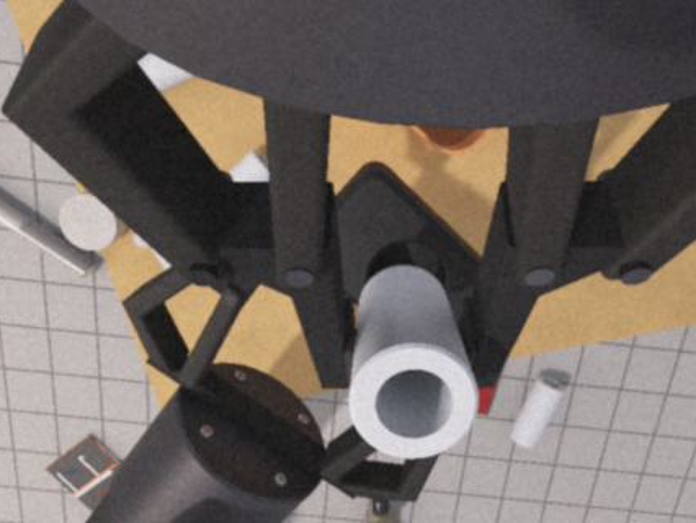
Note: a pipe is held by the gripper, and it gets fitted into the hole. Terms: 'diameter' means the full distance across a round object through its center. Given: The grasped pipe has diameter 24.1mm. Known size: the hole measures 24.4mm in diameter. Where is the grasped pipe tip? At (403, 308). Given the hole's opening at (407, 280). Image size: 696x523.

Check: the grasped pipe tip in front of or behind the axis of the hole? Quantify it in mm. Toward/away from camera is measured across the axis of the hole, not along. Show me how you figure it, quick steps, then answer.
Tip at (403, 308), hole at (407, 280)
Gap along the axis ≈ 26.6 mm
Pushed straight in, it lands at (400, 280)
Its miss has a component of 1.0 px toward the viewer
Scale that way ≈ 3.08 px/mm
Offset = 1.0 / 3.08 = 0.3 mm
Answer: in front, 0.3 mm
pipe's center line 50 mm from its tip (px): (412, 394)
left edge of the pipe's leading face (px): (359, 314)
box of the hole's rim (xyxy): [368, 242, 445, 317]
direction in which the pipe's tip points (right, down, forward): [-0.01, -0.36, 0.93]
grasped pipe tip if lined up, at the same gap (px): (411, 308)
